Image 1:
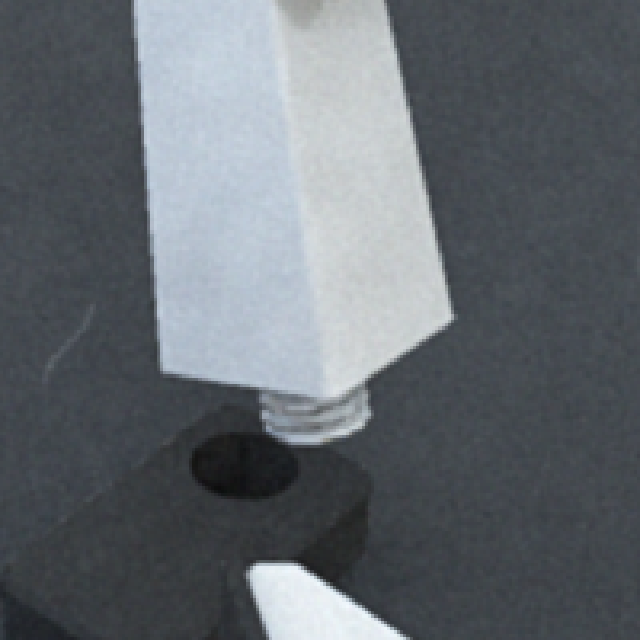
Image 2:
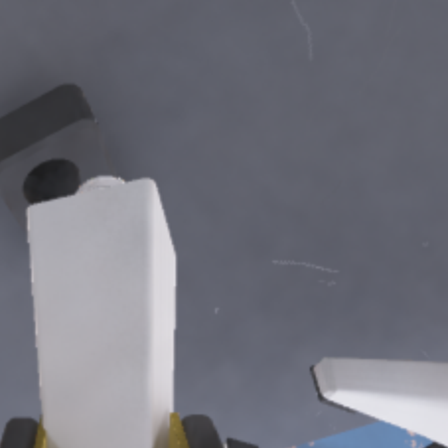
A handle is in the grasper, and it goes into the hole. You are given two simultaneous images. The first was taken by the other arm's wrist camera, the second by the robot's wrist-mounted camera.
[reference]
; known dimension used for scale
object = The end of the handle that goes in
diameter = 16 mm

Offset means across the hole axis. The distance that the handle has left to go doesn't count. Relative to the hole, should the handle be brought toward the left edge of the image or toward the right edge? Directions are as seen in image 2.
It should be brought toward the left edge.
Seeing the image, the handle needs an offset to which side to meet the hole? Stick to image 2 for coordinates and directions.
The left
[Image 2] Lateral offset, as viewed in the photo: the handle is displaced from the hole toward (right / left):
Right
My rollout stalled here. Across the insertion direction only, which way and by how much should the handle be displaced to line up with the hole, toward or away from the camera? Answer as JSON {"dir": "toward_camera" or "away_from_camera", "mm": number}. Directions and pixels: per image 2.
{"dir": "away_from_camera", "mm": 2.0}
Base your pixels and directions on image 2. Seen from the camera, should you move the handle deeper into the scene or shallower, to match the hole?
Deeper
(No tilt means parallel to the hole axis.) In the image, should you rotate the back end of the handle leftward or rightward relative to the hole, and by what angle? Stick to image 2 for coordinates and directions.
Rightward, 17.4°
